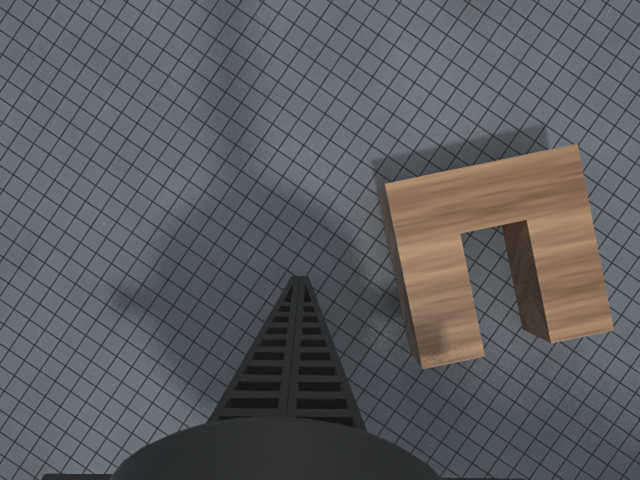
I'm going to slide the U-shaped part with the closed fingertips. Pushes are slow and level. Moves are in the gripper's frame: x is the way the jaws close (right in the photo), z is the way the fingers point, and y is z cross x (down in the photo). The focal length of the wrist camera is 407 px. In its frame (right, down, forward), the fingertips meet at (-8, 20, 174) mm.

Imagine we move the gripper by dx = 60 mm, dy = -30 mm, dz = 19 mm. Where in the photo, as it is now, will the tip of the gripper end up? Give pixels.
(442, 202)

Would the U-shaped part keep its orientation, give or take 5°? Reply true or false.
false

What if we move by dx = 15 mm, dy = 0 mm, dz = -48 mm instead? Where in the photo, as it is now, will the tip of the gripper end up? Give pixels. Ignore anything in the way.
(337, 381)

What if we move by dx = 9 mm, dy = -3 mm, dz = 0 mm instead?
(321, 281)

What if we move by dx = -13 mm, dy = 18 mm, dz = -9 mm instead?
(271, 331)

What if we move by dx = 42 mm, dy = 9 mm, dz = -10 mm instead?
(399, 320)
